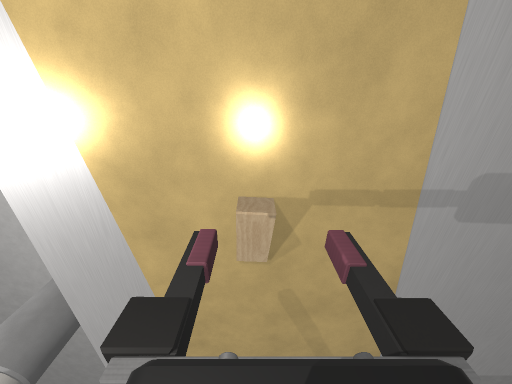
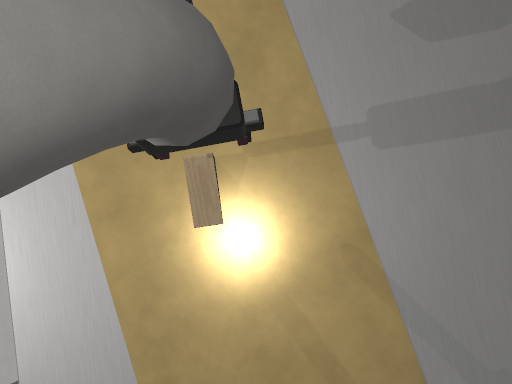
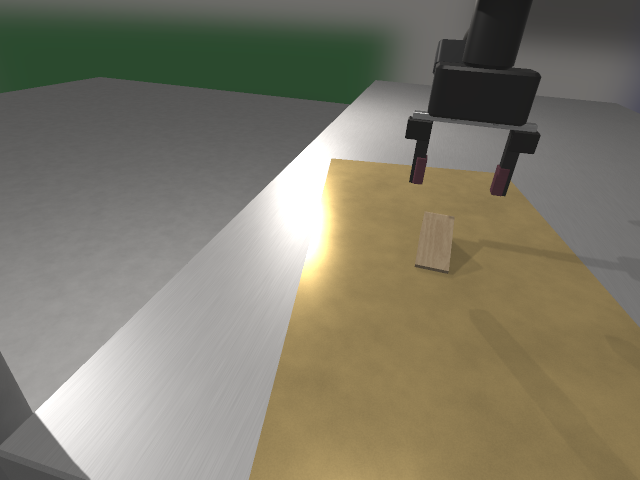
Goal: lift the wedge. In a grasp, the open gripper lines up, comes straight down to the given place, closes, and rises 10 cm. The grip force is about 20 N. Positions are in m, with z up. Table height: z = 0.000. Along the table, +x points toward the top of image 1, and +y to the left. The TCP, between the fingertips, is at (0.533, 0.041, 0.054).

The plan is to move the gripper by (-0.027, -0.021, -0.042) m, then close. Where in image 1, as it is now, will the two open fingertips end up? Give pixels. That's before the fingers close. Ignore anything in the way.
(254, 231) and (329, 231)

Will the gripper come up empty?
Yes.
